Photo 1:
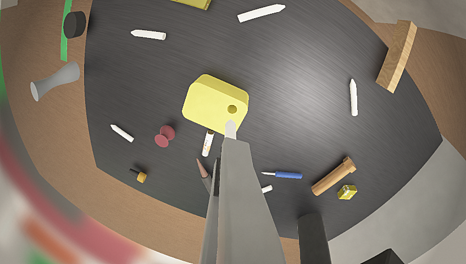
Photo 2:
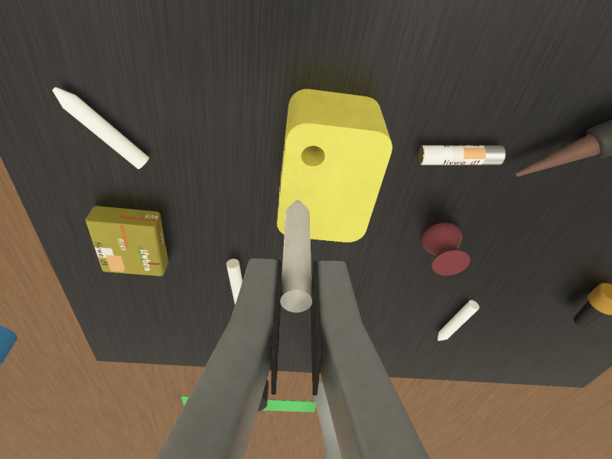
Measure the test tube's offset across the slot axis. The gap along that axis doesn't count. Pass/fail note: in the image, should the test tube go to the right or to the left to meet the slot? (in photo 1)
To the left
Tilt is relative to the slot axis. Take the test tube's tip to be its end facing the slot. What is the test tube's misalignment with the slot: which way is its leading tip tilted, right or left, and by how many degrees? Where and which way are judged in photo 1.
Left, 7 degrees
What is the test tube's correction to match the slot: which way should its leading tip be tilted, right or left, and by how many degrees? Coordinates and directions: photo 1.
Right, 7 degrees
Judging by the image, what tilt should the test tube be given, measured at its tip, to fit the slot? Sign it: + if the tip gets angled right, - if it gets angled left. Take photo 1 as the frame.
7°
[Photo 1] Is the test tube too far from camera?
No
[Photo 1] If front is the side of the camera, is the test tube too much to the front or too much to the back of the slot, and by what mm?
Too much to the front, 6.6 mm.
